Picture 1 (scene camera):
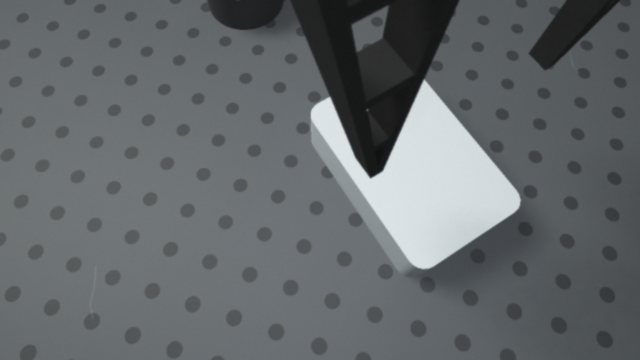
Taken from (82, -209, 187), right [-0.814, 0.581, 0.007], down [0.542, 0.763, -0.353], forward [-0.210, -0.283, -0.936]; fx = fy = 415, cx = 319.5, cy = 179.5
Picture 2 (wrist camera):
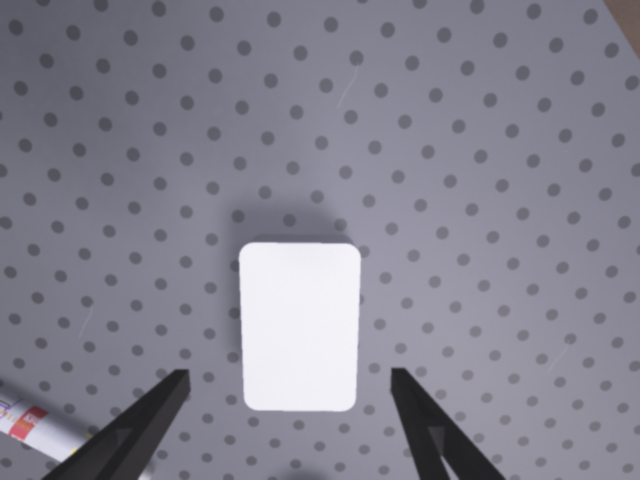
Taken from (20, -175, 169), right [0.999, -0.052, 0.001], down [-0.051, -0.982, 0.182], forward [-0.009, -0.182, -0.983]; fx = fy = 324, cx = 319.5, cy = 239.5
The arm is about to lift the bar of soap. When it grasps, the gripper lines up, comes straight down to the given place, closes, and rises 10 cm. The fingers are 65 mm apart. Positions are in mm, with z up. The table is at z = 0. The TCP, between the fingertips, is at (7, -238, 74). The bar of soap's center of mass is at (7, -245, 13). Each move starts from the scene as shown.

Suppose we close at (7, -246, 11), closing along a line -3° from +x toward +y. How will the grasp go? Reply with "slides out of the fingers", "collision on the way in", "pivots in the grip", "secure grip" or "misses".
secure grip

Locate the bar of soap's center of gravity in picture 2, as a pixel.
(301, 319)

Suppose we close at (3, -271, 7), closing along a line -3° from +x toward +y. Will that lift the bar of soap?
Yes

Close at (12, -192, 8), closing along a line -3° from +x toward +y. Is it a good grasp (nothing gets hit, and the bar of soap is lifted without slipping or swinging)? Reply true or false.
false

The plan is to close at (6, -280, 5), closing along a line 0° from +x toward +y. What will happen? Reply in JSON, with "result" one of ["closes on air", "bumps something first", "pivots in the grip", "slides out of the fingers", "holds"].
{"result": "holds"}

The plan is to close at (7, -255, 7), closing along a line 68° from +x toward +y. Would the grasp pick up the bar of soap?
No

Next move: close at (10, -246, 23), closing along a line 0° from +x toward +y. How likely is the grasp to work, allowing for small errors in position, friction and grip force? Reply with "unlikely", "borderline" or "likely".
borderline

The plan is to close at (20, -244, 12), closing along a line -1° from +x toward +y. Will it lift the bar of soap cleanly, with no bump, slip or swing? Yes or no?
No
